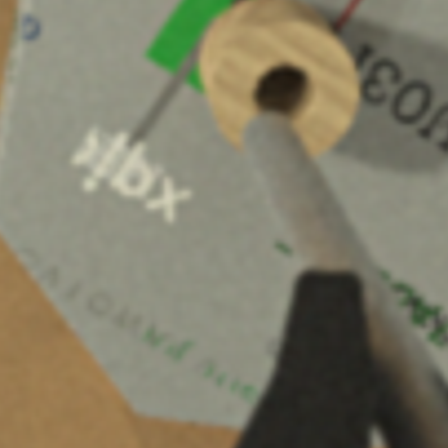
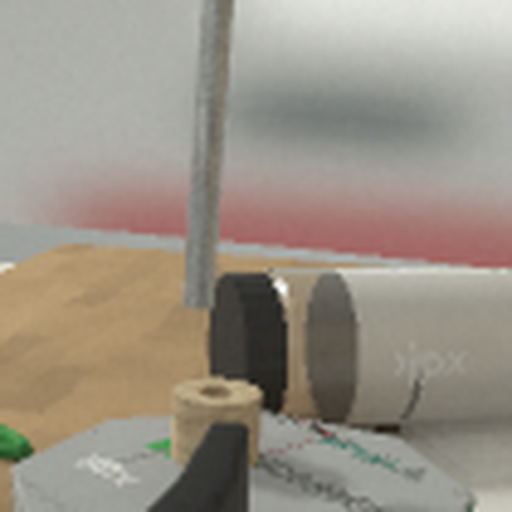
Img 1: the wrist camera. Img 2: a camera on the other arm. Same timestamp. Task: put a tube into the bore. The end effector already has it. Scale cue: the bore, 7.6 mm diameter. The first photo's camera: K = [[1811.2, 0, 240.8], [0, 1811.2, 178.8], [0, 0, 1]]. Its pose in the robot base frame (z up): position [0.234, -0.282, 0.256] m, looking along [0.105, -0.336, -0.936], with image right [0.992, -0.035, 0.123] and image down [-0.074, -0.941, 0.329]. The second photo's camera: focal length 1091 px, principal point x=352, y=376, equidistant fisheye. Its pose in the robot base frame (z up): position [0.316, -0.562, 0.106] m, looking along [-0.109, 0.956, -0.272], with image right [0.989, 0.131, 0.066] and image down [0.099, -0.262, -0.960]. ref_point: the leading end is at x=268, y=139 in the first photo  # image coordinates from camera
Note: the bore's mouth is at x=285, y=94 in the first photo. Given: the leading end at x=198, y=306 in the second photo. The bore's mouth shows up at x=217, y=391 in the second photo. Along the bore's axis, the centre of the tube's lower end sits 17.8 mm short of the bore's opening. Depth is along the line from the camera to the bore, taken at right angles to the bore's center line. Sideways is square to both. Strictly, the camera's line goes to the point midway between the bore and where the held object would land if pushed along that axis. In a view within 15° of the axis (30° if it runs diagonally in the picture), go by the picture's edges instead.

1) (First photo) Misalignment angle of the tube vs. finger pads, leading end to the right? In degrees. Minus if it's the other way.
-7
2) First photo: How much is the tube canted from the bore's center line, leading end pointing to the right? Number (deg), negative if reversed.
-1
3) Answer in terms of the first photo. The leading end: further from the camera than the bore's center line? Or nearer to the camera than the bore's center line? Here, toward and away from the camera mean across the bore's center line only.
nearer
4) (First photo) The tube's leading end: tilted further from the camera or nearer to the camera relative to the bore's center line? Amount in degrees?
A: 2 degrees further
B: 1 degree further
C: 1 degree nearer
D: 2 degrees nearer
A
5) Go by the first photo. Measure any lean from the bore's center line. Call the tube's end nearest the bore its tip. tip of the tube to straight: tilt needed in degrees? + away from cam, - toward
-2°
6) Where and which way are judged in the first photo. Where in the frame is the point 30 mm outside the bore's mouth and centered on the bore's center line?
x=325, y=171
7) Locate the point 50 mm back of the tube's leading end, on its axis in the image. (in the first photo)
x=347, y=285
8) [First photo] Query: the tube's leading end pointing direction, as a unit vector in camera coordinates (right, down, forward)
[-0.13, -0.28, 0.95]
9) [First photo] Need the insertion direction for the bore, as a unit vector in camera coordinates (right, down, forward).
[-0.12, -0.33, 0.94]
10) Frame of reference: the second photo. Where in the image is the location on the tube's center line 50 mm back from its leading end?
x=213, y=62
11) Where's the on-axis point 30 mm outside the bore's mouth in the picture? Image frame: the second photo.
x=222, y=249
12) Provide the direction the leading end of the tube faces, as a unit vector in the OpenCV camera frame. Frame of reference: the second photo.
[-0.08, 0.97, 0.23]
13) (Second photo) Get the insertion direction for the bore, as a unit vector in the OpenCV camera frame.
[-0.07, 0.96, 0.27]
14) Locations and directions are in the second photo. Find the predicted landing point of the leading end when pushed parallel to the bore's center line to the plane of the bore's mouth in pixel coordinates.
x=196, y=388
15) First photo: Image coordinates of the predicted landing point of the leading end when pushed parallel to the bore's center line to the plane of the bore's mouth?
x=249, y=95
